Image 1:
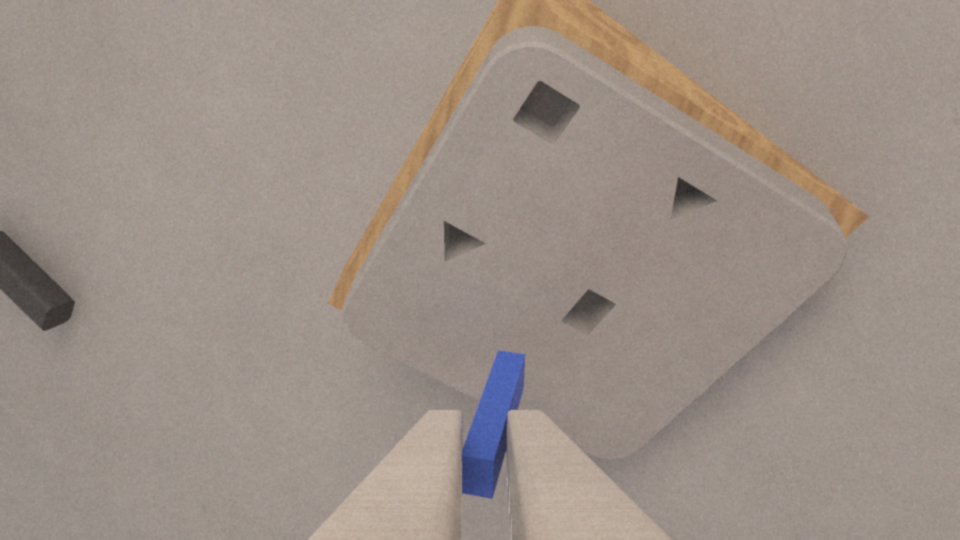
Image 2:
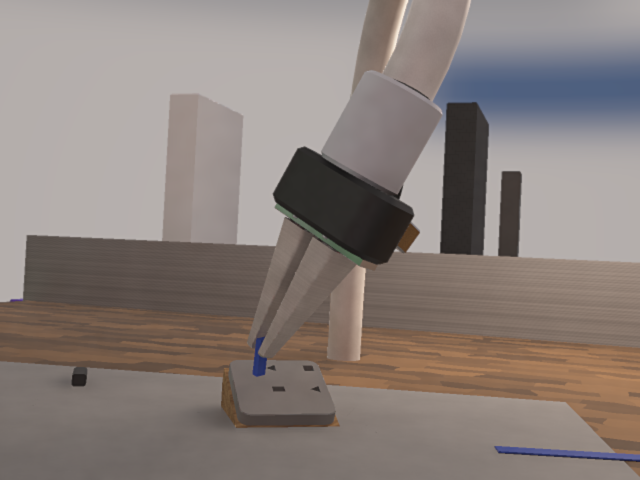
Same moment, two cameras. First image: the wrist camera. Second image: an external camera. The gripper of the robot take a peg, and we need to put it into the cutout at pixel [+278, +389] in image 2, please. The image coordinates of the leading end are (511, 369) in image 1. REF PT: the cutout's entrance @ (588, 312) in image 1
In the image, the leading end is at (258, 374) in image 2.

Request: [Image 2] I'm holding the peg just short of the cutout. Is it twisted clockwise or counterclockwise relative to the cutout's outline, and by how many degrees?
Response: Counterclockwise, 30.6 degrees.

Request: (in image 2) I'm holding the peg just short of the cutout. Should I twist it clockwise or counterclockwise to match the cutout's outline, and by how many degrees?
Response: Clockwise, 30.6 degrees.

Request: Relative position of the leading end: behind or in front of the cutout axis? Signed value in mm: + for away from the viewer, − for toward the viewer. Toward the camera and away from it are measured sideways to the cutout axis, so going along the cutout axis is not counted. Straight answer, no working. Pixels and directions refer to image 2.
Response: 4

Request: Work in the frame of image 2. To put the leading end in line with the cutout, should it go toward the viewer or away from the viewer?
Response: Toward

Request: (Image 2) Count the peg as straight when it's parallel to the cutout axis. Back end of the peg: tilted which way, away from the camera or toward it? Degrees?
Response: Away from the camera, 9.3°

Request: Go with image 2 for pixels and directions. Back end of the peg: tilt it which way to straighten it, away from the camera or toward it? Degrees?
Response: Toward the camera, 9.3°

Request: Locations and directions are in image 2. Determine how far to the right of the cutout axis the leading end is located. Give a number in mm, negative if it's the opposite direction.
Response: -17

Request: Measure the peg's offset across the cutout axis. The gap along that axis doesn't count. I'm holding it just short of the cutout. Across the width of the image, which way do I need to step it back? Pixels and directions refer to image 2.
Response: To the right.
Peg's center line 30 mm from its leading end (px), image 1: (476, 476)
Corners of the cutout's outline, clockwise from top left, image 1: (588, 288), (616, 304), (587, 335), (560, 320)
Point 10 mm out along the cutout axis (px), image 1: (590, 344)
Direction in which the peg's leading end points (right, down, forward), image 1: [0.23, -0.47, 0.85]
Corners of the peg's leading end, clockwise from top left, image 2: (252, 374), (260, 372), (265, 374), (256, 376)
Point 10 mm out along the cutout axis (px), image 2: (280, 378)
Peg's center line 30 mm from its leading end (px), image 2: (262, 338)
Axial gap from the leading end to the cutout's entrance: 8 mm
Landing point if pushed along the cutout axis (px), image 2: (257, 383)
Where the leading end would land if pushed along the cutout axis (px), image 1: (513, 344)
